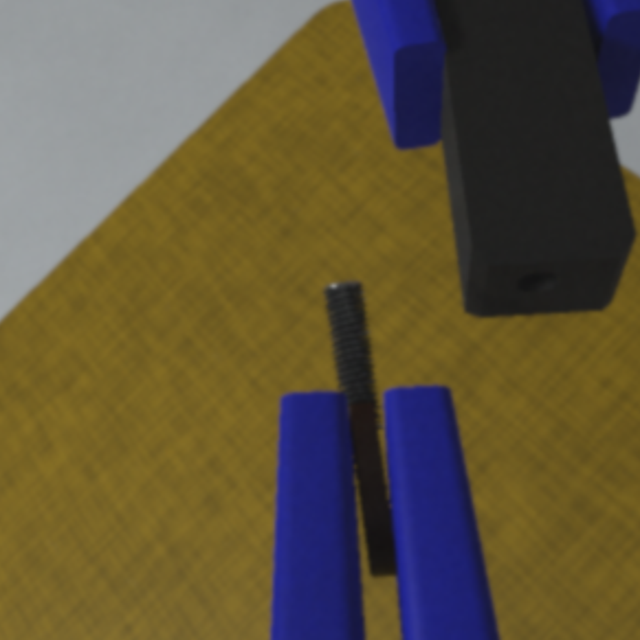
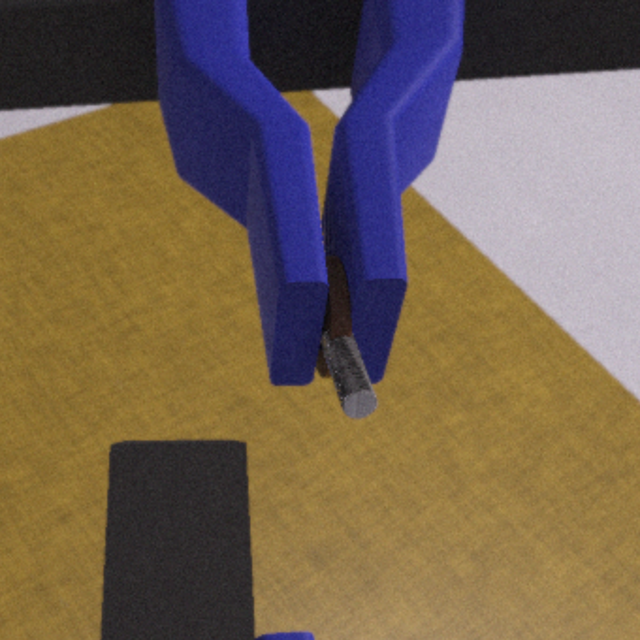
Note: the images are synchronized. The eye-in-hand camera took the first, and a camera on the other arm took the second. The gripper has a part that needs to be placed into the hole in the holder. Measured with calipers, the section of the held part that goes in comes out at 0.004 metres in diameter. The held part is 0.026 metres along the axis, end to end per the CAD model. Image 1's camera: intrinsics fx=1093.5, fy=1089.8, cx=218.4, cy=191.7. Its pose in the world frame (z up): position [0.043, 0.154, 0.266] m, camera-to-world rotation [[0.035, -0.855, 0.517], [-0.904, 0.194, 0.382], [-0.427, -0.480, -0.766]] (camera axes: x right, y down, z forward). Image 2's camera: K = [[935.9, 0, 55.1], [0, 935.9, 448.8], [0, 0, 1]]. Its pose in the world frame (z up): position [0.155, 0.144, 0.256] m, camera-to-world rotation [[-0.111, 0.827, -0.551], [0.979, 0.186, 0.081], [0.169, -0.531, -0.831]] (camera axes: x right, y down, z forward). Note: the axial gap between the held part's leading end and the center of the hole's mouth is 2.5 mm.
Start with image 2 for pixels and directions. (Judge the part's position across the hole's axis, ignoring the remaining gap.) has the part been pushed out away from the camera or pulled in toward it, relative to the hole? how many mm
pulled in toward the camera, 5 mm
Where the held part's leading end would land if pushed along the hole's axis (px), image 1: [341, 262]
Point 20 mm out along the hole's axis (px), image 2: [187, 332]
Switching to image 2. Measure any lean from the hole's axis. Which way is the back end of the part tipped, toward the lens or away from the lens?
Away from the lens
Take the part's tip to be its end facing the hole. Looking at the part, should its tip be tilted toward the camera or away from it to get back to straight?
away
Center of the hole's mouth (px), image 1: [537, 282]
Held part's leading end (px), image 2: [359, 405]
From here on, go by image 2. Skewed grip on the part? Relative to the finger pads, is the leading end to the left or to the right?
Right
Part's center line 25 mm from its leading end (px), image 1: [382, 561]
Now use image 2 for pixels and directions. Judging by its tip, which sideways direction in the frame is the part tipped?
Right
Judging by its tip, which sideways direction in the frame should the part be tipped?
Left
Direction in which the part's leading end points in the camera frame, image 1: [-0.11, -0.95, 0.28]
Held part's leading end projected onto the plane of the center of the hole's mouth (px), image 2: [362, 424]
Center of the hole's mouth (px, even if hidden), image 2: [188, 460]
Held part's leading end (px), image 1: [343, 286]
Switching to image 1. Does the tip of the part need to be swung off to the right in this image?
Yes.
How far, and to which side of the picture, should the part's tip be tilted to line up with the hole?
2° to the right
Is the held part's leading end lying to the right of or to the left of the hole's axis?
Left
